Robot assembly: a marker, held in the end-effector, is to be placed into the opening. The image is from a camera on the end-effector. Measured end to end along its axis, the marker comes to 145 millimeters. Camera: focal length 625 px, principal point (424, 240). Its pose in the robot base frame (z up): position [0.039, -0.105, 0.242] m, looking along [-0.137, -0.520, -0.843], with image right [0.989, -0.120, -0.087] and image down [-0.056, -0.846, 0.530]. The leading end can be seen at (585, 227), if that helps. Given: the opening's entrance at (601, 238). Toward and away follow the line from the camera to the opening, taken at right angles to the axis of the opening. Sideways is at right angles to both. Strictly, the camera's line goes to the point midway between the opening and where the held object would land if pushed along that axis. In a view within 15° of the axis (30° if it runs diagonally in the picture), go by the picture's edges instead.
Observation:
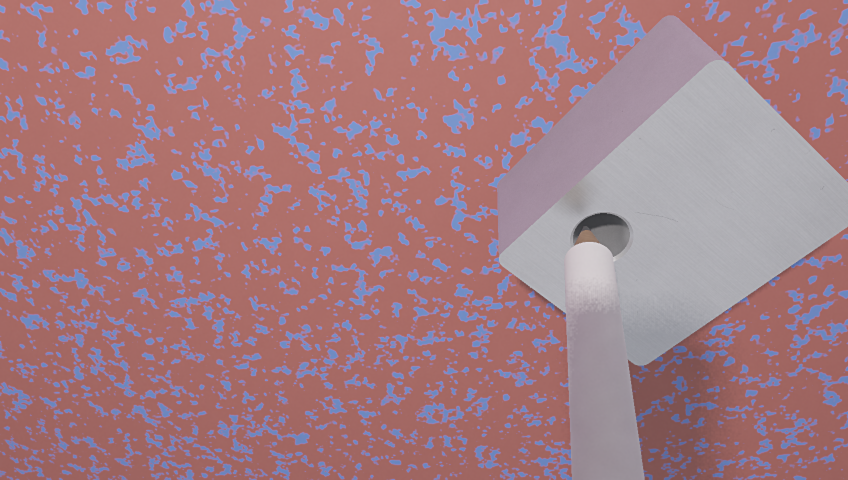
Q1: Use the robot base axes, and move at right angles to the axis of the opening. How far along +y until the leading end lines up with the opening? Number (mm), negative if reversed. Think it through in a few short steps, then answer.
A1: Move right ≈ 4.1 mm, along [0.97, 0.24, 0.00]
Move farther from the camera ≈ 9.0 mm, along [0.24, -0.97, 0.00]
y: 4.1 × 0.24 + 9.0 × -0.97 = -7.7 mm
Answer: -7.7

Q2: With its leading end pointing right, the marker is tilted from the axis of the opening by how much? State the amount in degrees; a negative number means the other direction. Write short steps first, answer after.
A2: Leading end at (585, 227)
50 mm back along its center line: (594, 332)
If it were straight, that would be at (610, 325)
The difference has a component of 17.1 px left
At about 3.89 px/mm, that's 17.1 / 3.89 = 4.4 mm
Its back end leans asin(4.4 / 50) = 5° that way, so its leading end points right
Answer: 5

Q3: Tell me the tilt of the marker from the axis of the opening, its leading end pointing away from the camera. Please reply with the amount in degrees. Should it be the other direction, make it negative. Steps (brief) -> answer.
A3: If it were straight, the marker would be seen about 32° from end-on
It's seen about 34° from end-on
Its back end leans 34 - 32 = 2° farther from the camera, so its leading end points closer to the camera
Answer: -2

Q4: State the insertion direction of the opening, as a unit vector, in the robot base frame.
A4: [0.00, 0.00, -1.00]

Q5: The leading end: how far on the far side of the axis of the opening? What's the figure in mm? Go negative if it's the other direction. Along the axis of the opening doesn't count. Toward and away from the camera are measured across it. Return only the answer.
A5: -9.0

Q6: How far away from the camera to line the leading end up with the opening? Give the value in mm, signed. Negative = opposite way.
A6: 9.0

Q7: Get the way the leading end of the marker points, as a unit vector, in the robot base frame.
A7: [0.08, 0.05, -1.00]

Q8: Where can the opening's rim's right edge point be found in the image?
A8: (629, 231)

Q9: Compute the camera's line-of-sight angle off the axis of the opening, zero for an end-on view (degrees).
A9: 33

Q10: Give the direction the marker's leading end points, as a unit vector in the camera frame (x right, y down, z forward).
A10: [0.16, -0.58, 0.80]

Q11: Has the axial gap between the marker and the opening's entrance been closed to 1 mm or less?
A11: No

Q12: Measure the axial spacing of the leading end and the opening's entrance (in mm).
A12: 4.9

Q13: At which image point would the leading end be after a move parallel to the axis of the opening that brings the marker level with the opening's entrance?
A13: (583, 220)
